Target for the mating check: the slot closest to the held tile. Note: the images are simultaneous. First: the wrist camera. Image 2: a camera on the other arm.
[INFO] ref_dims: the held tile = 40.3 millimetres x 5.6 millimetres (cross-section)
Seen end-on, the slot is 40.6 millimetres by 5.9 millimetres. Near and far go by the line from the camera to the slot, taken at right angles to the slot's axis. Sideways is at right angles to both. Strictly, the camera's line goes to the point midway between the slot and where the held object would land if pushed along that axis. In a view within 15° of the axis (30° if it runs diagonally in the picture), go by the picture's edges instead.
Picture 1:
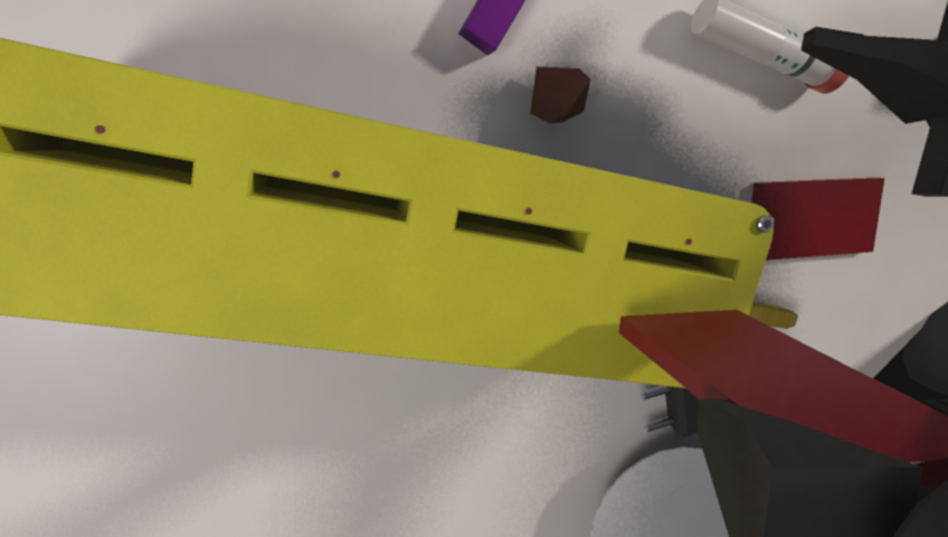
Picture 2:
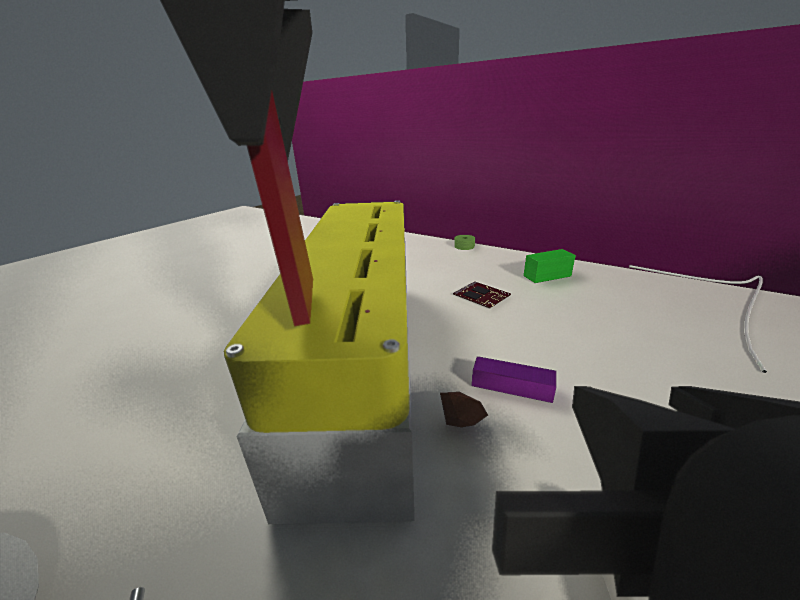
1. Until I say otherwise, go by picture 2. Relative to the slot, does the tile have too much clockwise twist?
No.

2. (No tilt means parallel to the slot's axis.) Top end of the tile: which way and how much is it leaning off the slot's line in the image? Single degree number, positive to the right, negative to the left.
-3°

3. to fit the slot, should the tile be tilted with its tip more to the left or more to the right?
left

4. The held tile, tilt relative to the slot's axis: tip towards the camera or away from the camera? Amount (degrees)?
towards, 1°

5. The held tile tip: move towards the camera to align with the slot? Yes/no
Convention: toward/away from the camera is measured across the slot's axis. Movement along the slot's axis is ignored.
yes

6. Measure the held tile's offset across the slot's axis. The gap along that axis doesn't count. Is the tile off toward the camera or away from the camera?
away from the camera
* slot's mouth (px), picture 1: (683, 261)
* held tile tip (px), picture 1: (678, 320)
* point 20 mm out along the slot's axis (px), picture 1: (725, 276)
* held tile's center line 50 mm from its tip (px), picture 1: (803, 400)
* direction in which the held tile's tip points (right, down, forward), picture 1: [-0.21, -0.27, 0.94]
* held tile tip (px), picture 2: (305, 300)
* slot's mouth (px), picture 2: (351, 312)
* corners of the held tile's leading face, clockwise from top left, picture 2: (300, 281), (313, 279), (310, 324), (294, 326)
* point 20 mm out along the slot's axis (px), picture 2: (346, 266)
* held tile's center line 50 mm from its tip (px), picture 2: (273, 167)
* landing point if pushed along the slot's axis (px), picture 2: (307, 313)
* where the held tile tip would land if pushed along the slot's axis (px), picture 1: (667, 314)
